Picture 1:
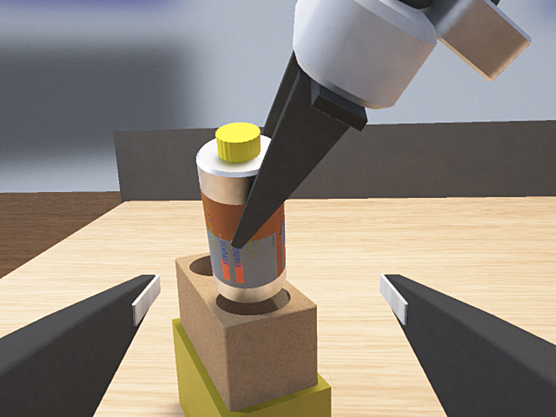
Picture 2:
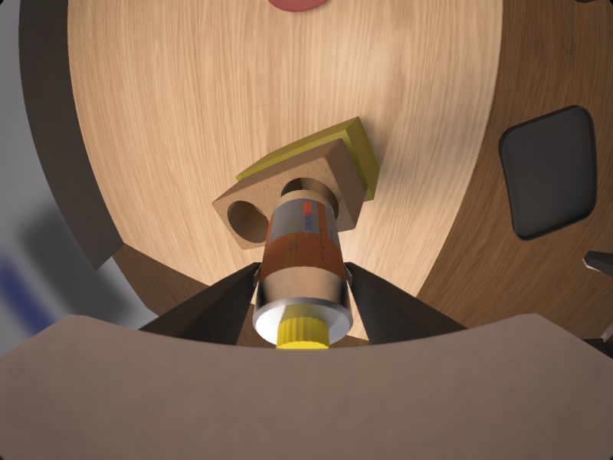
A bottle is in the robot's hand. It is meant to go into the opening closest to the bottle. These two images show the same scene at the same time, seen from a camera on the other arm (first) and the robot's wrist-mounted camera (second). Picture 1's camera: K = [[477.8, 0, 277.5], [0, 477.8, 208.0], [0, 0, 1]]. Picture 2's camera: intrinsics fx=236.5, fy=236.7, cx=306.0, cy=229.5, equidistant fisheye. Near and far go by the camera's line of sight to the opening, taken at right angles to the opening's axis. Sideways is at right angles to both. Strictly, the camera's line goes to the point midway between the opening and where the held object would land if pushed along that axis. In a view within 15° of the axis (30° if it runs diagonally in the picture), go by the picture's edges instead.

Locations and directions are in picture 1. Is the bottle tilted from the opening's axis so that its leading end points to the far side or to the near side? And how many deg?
far side, 21°
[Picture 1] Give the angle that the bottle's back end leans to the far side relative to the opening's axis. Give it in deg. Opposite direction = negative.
-21
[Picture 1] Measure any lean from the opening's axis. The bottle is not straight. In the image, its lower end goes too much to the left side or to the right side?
right
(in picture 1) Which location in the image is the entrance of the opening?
[253, 298]
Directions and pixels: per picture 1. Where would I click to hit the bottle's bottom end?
[250, 278]
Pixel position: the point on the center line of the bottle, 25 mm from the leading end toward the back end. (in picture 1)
[248, 250]
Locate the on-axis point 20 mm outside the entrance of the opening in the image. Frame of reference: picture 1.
[251, 270]
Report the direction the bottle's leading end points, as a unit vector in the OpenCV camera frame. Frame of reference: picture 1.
[0.03, 0.82, 0.58]
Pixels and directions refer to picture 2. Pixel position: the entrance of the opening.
[308, 205]
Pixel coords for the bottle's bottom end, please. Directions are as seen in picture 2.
[302, 216]
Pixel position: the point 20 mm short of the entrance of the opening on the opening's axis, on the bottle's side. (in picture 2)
[299, 218]
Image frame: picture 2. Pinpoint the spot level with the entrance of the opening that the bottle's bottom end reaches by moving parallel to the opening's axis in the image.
[309, 207]
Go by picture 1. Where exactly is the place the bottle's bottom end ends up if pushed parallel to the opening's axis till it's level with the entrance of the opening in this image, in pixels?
[251, 298]
